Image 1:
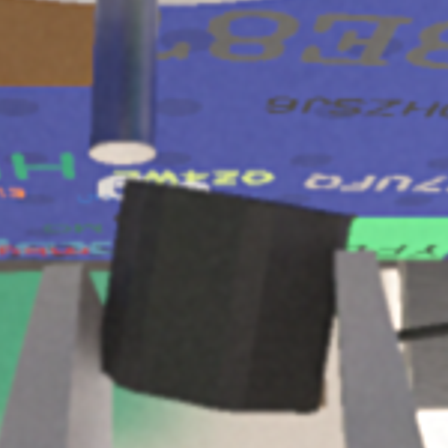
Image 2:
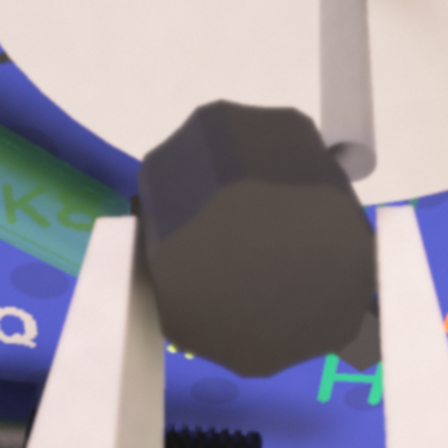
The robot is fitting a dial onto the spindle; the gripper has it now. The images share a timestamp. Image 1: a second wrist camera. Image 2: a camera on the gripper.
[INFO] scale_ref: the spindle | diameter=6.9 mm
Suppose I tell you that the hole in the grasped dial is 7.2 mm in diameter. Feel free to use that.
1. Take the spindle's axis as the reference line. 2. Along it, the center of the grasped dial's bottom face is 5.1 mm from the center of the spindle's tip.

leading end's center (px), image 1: [241, 196]
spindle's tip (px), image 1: [122, 153]
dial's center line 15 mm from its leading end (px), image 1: [217, 339]
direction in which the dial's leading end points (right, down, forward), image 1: [0.18, -0.98, -0.10]
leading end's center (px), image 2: [243, 192]
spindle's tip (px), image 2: [348, 162]
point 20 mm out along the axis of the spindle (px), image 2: [352, 287]
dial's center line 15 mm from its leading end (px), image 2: [264, 258]
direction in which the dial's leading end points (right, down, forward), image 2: [-0.32, -0.52, 0.79]
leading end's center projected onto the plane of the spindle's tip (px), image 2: [245, 162]
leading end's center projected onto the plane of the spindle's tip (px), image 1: [240, 148]
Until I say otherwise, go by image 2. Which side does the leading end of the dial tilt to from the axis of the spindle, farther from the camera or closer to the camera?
farther
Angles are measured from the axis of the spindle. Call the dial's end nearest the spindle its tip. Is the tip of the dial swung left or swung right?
It's swung left.
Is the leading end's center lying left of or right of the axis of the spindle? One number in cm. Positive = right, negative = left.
-1.23
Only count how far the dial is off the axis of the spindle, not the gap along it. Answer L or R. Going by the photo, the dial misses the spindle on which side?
L
